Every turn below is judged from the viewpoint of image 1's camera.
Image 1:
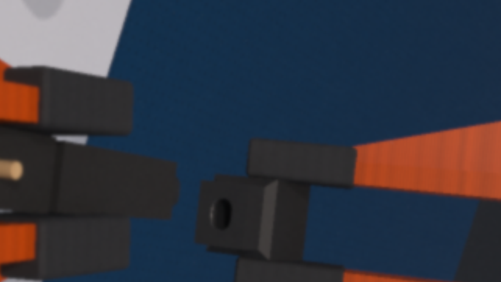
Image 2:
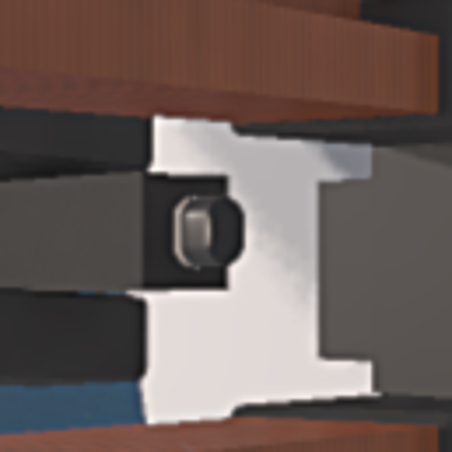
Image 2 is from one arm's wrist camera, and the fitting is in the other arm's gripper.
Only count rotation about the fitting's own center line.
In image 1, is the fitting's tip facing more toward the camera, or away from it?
Away

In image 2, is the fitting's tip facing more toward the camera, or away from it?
Toward
